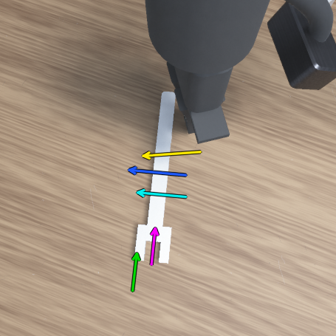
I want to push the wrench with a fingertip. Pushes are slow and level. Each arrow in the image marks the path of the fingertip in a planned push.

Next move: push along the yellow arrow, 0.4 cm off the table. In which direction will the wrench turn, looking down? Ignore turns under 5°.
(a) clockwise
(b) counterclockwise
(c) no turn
b
